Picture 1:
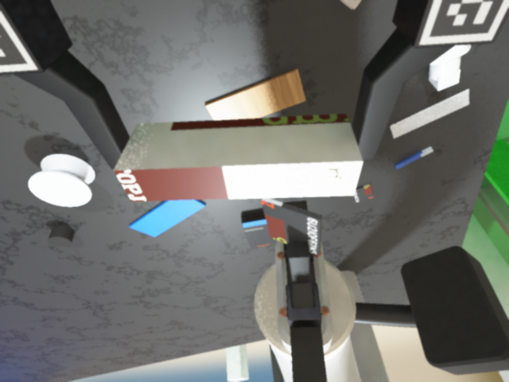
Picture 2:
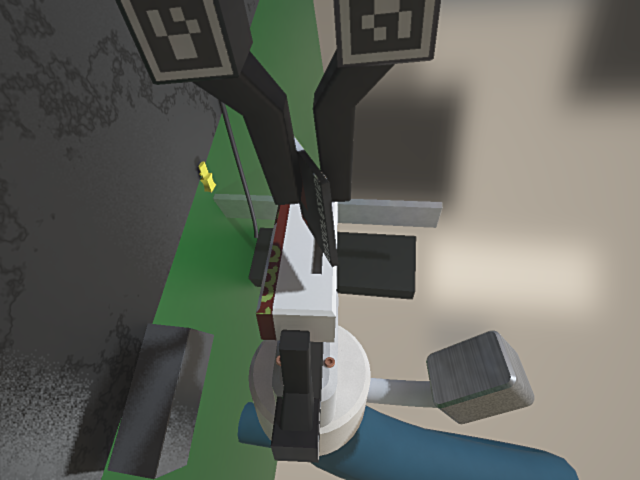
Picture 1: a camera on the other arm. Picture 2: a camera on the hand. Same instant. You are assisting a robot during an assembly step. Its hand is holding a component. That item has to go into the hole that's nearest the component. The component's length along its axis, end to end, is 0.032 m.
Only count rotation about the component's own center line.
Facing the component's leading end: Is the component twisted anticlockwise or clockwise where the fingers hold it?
Clockwise

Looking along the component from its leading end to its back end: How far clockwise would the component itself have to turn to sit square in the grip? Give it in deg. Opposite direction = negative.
-26

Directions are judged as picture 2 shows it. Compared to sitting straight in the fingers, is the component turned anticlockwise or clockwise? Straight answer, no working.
Anticlockwise

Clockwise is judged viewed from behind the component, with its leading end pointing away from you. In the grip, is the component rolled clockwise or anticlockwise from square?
Anticlockwise

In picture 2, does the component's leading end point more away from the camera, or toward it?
Away
